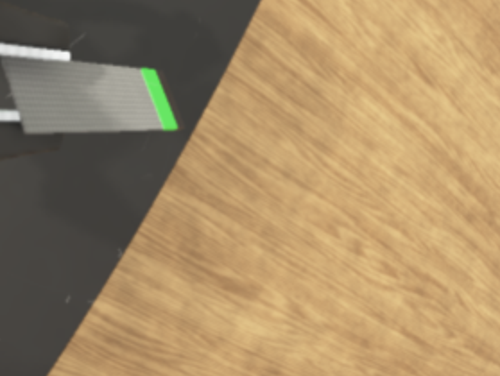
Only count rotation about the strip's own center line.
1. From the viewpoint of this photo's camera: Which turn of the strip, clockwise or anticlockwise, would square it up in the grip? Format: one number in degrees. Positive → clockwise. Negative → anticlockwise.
28.5

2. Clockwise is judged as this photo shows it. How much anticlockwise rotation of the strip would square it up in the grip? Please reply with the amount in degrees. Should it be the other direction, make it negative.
-28.5

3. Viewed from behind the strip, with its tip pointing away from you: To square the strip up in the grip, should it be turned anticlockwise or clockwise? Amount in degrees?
Clockwise, 28.5°
